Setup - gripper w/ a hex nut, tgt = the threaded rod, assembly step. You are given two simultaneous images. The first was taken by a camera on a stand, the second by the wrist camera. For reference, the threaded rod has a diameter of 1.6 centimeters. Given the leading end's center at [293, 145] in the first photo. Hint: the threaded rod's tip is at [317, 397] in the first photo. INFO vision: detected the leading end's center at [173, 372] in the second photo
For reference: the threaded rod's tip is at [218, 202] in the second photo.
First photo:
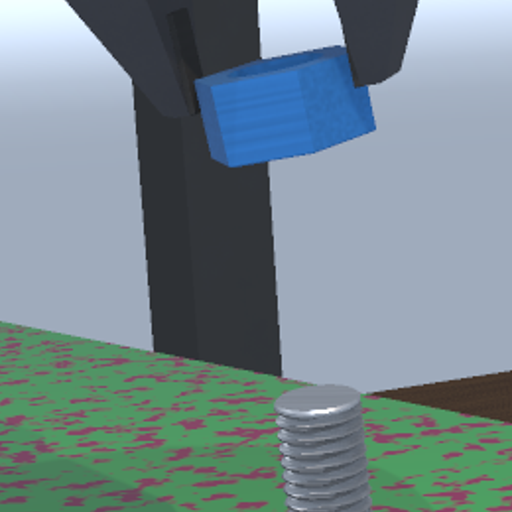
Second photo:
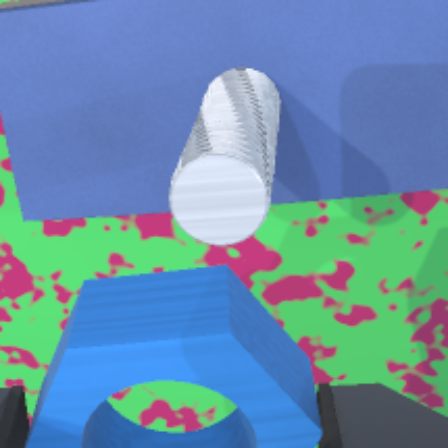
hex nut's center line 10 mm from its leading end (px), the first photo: [280, 86]
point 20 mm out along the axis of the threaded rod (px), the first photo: [305, 287]
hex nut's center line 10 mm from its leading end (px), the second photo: [170, 428]
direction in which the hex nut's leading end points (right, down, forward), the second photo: [-0.01, -0.26, 0.96]
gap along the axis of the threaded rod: 45 mm
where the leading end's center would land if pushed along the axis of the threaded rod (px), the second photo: [216, 207]
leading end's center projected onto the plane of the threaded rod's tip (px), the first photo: [320, 396]
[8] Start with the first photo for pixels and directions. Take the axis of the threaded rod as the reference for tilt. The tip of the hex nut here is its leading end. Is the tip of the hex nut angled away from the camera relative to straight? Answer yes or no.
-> no
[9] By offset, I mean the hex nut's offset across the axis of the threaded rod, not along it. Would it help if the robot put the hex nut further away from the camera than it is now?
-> No
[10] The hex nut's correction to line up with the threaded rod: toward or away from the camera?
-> Toward
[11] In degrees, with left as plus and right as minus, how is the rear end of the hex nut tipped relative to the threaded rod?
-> +6.1°
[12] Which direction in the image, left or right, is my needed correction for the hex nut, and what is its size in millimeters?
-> Left, 1 mm
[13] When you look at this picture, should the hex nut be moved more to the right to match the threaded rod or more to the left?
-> left
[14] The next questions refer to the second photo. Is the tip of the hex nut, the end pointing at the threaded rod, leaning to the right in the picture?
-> No
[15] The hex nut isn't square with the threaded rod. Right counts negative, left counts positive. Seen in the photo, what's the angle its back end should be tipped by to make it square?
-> 6.3°
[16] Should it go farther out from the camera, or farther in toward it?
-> Farther in toward the camera, 1 mm.
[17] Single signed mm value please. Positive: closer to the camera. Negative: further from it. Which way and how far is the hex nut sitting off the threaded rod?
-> -1
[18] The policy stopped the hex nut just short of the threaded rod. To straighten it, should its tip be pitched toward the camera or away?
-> Its tip should be pitched toward the camera.
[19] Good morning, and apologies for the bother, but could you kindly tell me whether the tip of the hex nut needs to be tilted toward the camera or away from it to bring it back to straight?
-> Toward
